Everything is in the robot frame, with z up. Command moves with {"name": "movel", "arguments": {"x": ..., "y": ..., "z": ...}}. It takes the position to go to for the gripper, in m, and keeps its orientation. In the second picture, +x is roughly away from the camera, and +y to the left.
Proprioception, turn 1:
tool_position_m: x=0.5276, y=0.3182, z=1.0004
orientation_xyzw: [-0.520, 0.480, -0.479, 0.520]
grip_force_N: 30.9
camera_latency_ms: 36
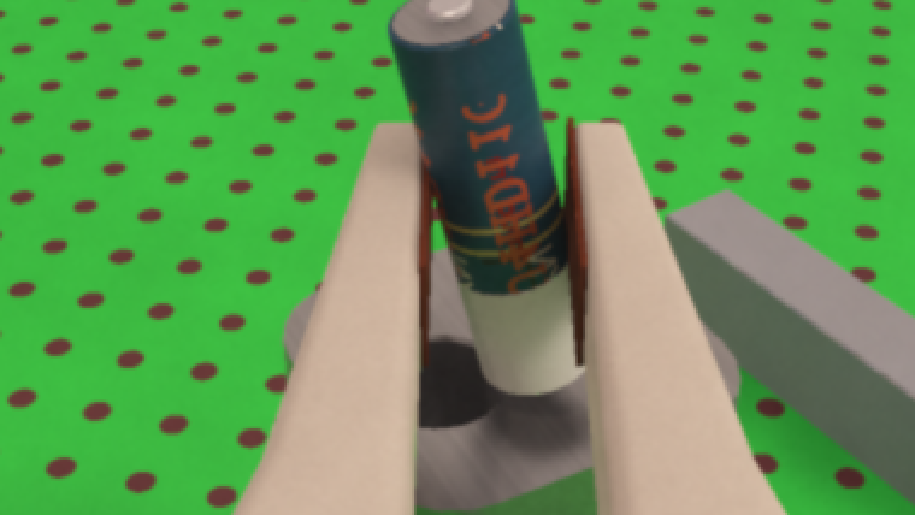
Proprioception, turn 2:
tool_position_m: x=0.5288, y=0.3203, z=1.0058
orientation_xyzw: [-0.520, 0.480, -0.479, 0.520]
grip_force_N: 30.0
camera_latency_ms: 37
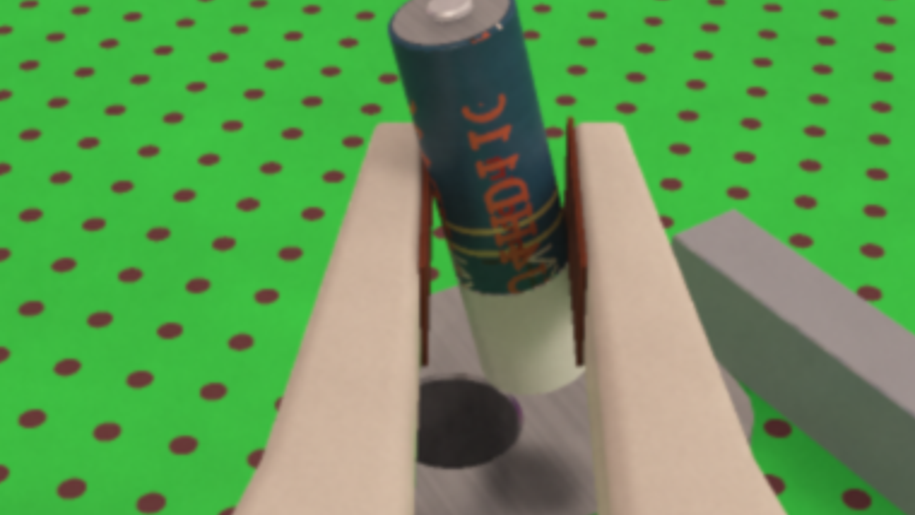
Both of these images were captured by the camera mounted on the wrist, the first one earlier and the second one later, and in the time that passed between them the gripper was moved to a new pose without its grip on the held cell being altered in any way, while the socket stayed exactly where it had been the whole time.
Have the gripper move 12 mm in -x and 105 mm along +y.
{"name": "movel", "arguments": {"x": 0.5168, "y": 0.4253, "z": 1.0058}}
